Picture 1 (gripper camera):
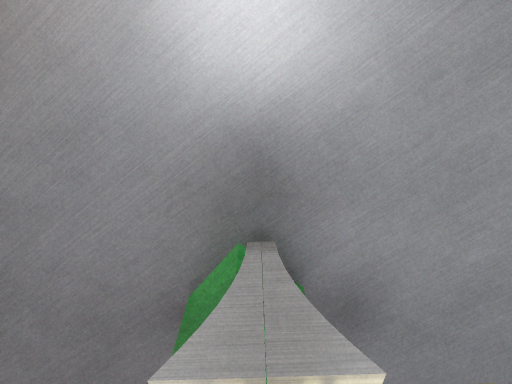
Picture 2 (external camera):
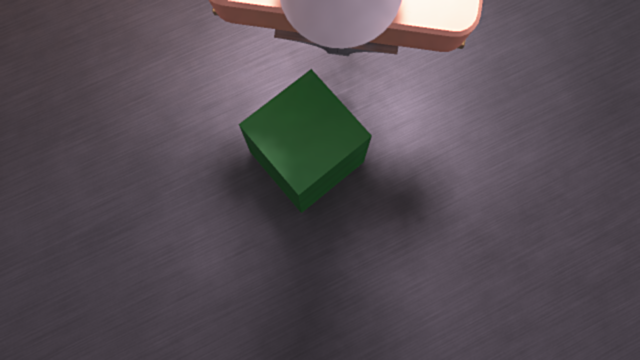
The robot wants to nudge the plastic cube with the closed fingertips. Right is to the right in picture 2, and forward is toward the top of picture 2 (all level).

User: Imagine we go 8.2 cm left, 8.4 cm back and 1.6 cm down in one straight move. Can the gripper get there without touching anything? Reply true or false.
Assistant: false
